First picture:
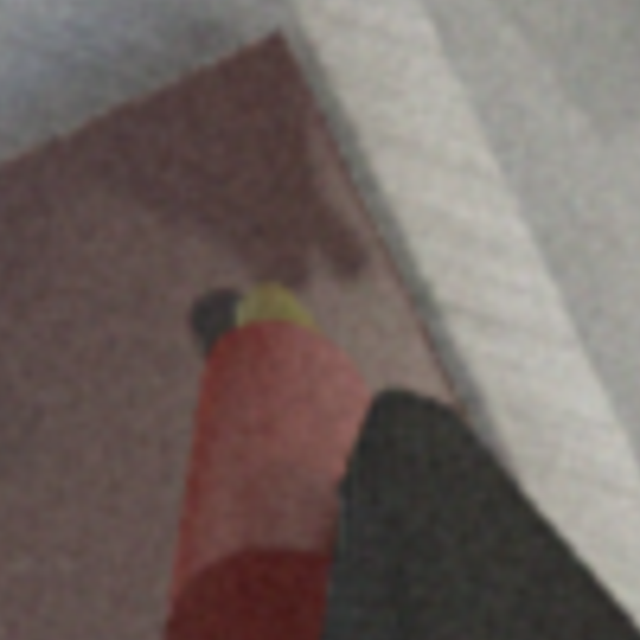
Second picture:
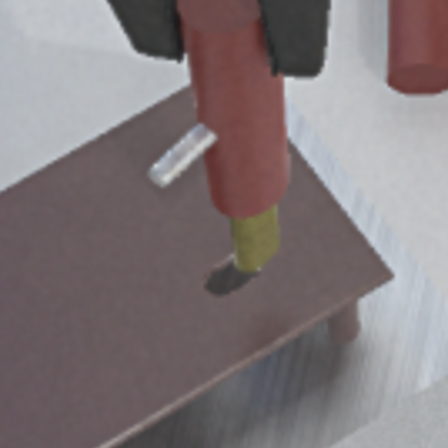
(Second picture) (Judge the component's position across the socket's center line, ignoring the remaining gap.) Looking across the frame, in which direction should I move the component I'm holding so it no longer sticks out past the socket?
To the left.
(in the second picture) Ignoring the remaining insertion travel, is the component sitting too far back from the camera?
No.
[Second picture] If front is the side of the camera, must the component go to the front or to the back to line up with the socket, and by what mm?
To the back, 3.4 mm.
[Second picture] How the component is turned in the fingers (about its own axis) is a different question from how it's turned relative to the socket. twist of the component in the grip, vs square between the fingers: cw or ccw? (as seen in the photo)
cw
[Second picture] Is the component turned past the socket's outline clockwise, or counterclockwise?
counterclockwise
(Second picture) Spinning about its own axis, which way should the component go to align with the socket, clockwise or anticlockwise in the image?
It should go clockwise.
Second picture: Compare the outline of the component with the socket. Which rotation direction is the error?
Counterclockwise
